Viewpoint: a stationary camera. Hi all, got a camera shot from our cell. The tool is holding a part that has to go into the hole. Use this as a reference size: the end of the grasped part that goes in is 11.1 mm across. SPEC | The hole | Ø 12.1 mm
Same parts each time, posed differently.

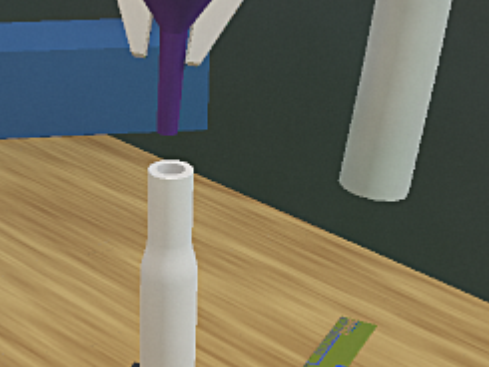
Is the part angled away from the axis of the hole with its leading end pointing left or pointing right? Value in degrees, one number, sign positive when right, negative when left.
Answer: -3

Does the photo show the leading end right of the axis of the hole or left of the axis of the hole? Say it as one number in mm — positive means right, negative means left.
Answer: -2
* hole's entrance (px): (170, 168)
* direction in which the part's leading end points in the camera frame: [-0.06, 0.87, 0.50]

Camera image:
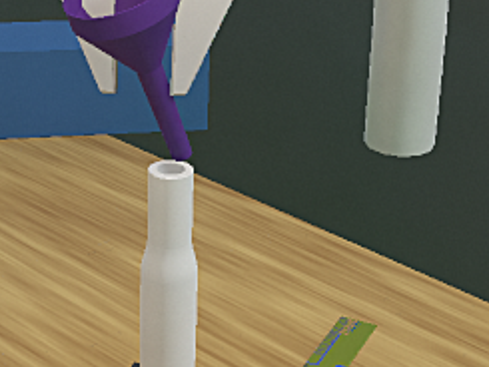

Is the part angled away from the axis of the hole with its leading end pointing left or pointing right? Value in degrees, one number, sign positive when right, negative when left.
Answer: 18

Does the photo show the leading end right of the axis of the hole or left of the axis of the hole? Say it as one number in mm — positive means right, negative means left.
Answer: 5
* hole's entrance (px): (170, 168)
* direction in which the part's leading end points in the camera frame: [0.31, 0.77, 0.56]

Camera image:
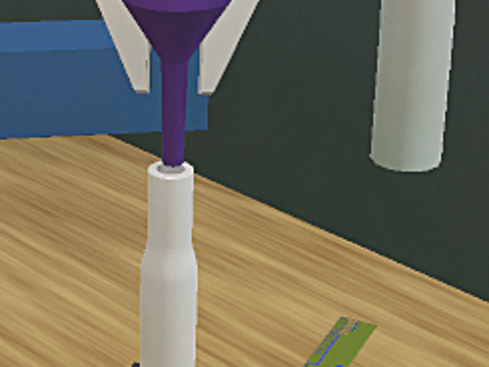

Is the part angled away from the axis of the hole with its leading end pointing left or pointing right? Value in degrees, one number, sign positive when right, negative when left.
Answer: 0

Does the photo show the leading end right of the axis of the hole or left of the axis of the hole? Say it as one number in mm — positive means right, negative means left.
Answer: 1
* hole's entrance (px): (170, 168)
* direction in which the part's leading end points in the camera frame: [-0.01, 0.90, 0.44]

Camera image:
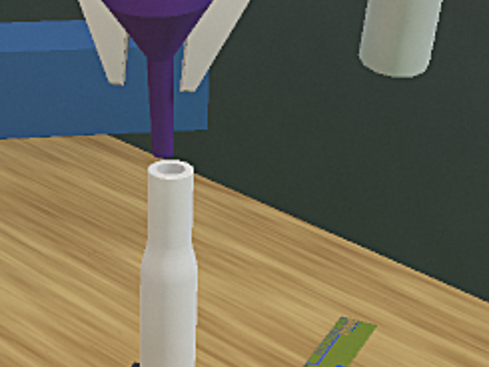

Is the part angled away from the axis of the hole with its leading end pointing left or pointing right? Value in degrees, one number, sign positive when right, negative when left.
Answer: 2

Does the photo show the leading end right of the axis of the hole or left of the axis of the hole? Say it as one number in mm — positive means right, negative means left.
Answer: -3
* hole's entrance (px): (170, 168)
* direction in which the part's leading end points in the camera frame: [0.03, 0.84, 0.55]

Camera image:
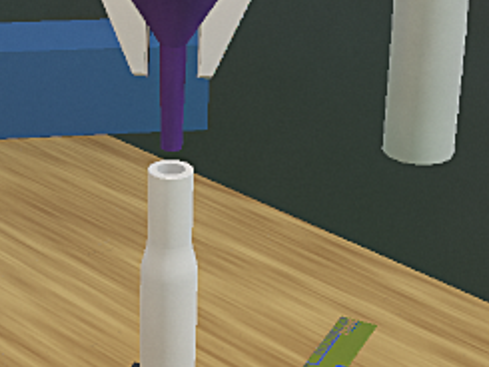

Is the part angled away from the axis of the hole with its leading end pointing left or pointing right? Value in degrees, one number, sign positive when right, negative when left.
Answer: 0

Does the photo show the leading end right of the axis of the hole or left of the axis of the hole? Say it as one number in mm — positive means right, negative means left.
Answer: 0
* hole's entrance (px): (170, 168)
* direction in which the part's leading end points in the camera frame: [-0.01, 0.90, 0.44]

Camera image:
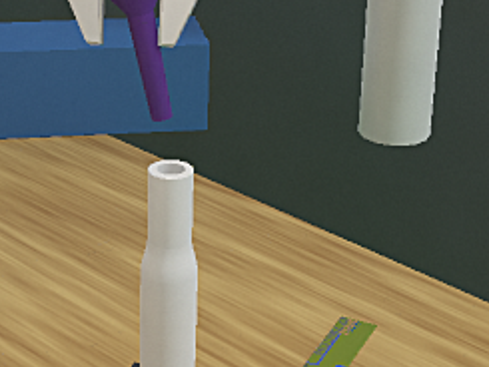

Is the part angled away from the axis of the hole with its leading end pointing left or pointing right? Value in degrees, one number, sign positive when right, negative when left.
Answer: 12

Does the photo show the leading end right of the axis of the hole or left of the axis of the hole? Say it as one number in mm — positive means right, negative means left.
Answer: -4
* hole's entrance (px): (170, 168)
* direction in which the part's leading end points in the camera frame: [0.19, 0.89, 0.41]

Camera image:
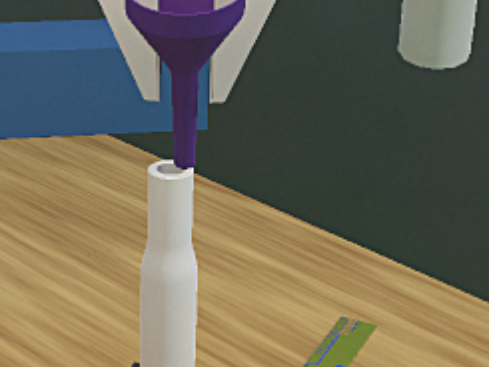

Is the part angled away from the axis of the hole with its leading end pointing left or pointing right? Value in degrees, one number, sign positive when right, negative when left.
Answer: 1

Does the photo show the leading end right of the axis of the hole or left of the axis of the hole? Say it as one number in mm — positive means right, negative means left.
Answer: 6
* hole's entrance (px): (170, 168)
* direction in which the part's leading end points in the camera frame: [0.01, 0.79, 0.61]

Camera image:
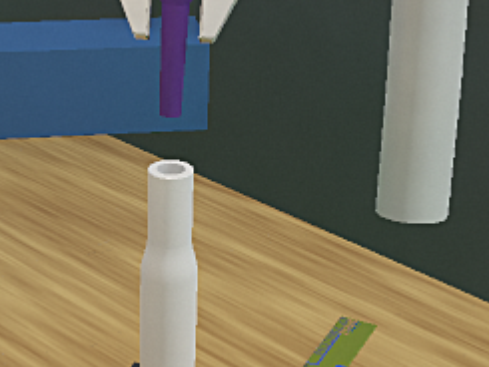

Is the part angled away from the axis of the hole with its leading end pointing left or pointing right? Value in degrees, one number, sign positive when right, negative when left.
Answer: -2

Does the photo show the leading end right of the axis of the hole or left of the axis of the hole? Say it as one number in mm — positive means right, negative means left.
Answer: -1
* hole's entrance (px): (170, 168)
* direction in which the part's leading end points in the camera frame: [-0.05, 0.95, 0.31]
